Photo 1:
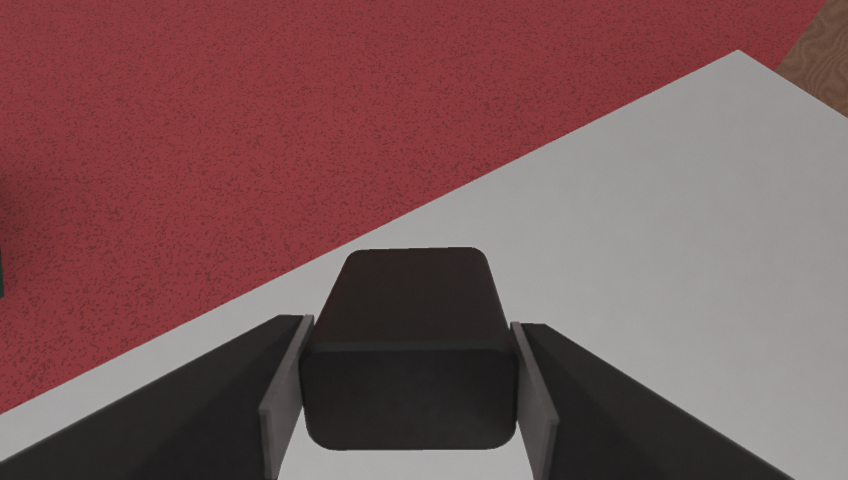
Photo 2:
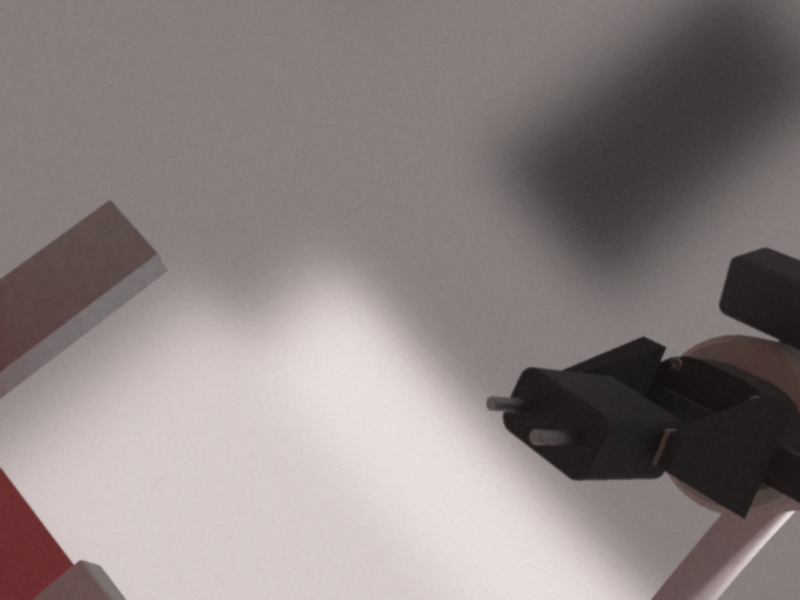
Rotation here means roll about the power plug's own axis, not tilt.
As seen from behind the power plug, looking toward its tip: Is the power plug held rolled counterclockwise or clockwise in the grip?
counterclockwise
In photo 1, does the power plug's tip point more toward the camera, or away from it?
away
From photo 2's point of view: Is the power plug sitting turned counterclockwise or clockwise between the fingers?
clockwise
